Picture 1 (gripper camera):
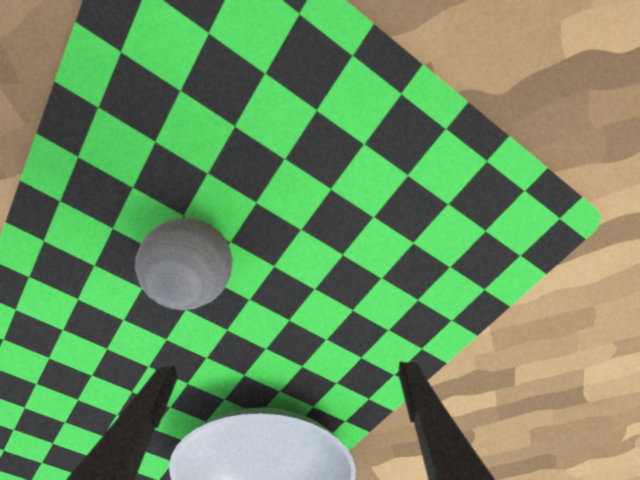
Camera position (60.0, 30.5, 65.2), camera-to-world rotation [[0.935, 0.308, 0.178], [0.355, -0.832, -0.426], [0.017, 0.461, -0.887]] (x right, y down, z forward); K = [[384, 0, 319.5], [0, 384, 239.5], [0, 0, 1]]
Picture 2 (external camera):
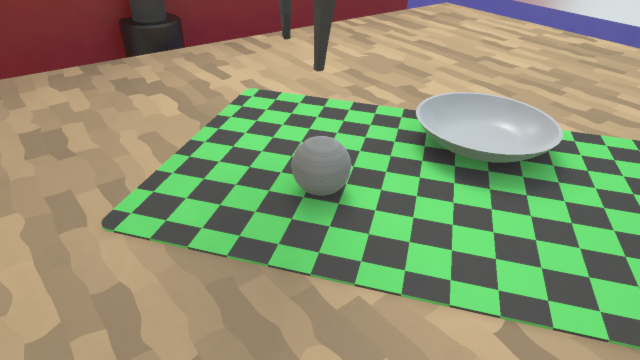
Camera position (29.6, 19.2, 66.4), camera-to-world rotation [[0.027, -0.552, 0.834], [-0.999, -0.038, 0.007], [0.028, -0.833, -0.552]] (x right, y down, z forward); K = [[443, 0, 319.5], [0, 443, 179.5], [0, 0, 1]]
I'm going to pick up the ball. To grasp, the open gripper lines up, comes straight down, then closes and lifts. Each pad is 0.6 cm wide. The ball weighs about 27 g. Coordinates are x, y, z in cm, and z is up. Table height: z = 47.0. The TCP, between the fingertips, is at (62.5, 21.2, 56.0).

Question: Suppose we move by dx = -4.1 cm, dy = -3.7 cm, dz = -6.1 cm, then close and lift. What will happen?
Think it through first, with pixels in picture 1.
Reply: Open fingertips: (118, 307) and (267, 304)
Their height above the table: 2.8 cm
Way in: clear.
The fingers overlap it by 0.6 cm from their tips.
They only catch its edge, so the first finger pushes it aside.
Answer: A finger catches its edge, and pushes it aside.

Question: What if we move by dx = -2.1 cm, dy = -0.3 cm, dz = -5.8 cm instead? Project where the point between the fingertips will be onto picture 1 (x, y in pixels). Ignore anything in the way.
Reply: (249, 265)

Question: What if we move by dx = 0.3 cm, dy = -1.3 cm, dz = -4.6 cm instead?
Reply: (290, 313)

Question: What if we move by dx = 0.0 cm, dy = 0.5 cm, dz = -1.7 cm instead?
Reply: (295, 324)
